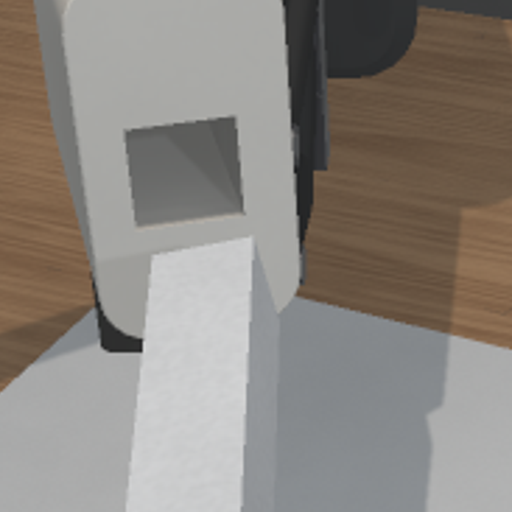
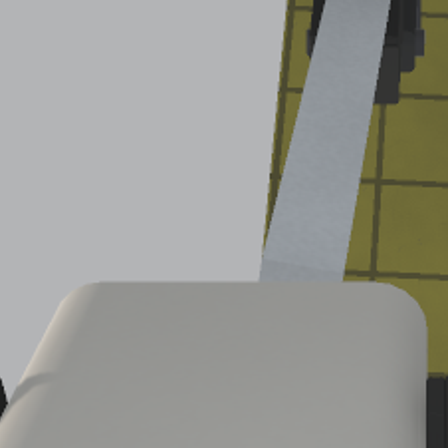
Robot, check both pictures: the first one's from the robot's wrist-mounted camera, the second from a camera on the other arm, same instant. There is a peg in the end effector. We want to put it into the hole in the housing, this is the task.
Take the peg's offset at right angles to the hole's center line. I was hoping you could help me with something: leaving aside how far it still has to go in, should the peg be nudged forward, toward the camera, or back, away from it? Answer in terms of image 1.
forward
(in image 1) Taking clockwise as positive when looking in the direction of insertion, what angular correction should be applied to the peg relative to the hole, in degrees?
11°
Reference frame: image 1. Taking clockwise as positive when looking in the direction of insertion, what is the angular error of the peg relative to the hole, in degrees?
-11°
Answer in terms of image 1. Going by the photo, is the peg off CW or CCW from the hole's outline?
It's off 11° CCW.
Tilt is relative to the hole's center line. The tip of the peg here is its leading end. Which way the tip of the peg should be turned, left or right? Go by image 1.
It should be turned to the left.
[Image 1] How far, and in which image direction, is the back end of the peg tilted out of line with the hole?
13° to the left
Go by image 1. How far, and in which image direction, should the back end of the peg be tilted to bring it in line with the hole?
13° to the right
